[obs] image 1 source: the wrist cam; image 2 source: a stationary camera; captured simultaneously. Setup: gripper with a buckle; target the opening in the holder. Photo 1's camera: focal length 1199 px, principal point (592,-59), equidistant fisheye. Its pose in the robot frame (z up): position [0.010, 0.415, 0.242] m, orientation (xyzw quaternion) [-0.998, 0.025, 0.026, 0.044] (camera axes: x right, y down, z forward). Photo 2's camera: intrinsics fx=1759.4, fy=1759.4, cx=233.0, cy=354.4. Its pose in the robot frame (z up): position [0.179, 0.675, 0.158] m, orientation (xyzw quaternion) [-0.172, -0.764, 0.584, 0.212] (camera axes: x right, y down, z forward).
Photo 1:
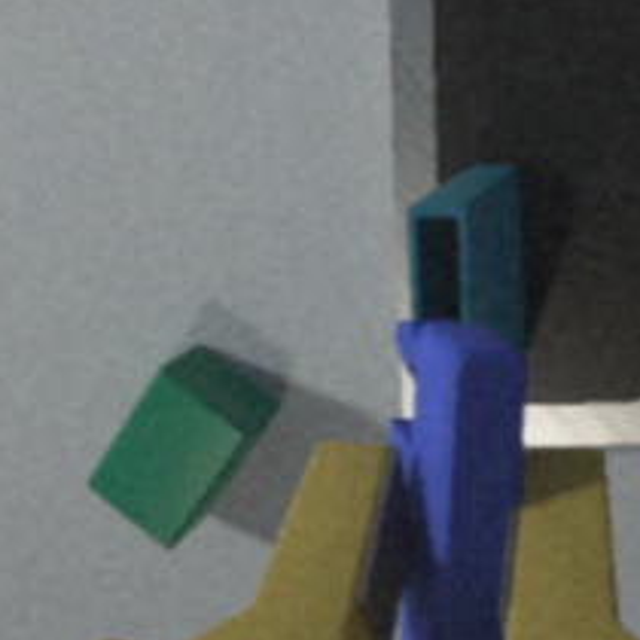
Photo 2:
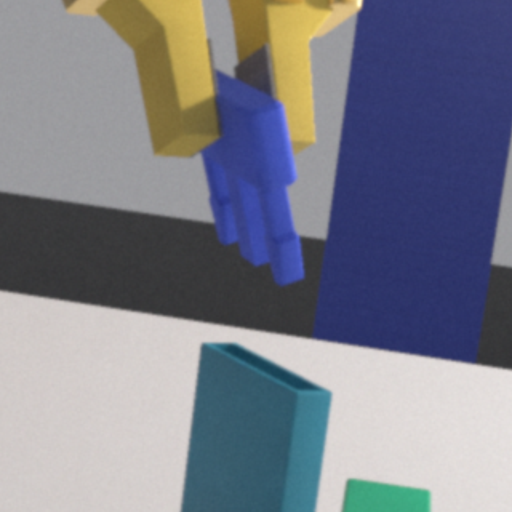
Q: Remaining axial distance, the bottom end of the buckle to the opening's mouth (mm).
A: 21.5 mm
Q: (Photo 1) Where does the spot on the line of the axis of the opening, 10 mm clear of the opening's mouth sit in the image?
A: (429,358)
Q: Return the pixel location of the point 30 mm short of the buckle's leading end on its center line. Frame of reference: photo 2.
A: (233,126)
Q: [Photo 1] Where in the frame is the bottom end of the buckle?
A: (409,443)
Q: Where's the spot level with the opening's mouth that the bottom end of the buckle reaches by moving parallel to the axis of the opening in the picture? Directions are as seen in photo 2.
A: (247,355)
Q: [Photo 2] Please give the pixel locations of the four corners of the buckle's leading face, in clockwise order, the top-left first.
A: (218,240), (240,232), (304,277), (281,286)
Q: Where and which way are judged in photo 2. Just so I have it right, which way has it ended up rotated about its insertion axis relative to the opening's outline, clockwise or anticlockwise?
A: Clockwise
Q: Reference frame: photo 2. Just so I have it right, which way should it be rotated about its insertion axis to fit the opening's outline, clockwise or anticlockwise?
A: Anticlockwise
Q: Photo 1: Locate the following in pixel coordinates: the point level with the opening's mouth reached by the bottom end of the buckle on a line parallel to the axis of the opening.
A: (438,397)
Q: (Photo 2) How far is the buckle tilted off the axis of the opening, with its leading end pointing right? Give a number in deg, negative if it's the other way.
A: 17.1
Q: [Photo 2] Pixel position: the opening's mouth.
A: (264,365)
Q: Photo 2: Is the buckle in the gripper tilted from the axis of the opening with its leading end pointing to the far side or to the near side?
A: far side
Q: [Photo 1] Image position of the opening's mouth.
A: (441,341)
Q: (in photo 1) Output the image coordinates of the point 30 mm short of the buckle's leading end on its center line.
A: (458,516)
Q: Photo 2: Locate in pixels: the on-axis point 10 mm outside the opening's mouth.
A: (270,320)
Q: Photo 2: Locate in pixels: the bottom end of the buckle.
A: (260,258)
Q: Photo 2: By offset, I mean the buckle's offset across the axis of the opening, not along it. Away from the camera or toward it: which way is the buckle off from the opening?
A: away
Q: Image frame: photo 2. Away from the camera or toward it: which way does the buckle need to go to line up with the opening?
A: toward
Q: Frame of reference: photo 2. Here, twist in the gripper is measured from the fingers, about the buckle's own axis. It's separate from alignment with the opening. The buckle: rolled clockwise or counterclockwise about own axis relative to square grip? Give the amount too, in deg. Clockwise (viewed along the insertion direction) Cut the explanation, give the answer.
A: clockwise, 5.9°
